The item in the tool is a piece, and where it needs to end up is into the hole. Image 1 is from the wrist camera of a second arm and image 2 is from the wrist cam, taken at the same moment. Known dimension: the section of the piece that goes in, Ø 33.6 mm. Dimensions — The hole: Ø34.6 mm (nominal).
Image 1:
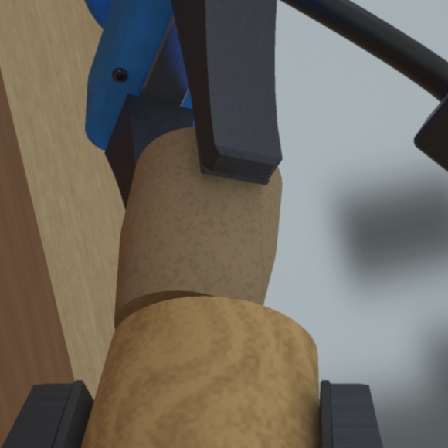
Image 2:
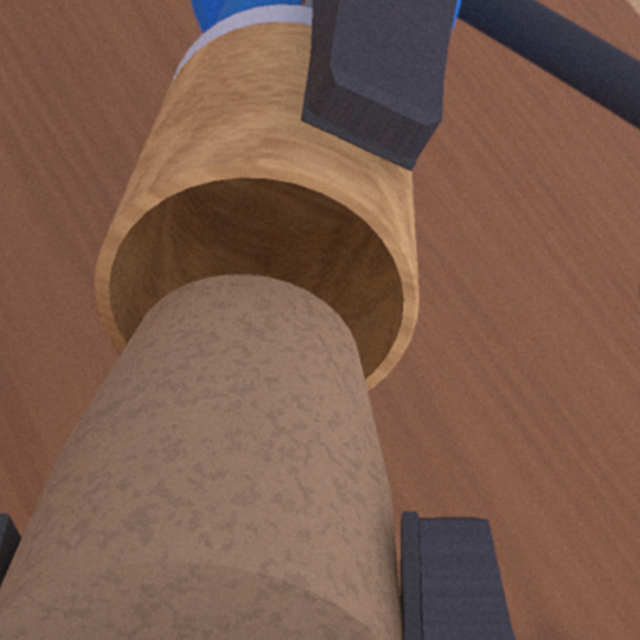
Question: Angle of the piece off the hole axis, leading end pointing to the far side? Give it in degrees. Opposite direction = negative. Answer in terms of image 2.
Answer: -1

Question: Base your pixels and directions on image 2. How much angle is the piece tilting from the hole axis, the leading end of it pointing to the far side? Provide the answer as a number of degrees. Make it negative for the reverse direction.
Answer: -1

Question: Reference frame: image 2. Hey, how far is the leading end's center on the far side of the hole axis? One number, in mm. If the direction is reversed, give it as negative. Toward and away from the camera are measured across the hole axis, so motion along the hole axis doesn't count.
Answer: 6

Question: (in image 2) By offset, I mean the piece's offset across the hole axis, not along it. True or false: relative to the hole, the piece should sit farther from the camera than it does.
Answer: False

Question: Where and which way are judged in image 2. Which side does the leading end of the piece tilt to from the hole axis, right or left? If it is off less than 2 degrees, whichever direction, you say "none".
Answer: none
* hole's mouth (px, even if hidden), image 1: (216, 354)
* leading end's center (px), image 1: (185, 331)
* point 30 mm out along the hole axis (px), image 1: (231, 232)
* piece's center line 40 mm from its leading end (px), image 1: (209, 184)
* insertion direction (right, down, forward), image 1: [0.00, 0.67, -0.74]
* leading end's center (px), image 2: (246, 365)
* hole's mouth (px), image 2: (257, 303)
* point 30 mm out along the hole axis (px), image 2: (221, 510)
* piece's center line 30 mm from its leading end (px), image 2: (208, 593)
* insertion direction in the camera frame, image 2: [0.00, -0.48, 0.88]
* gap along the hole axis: 4 mm
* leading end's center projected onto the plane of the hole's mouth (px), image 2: (250, 344)
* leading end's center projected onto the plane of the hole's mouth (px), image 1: (182, 349)
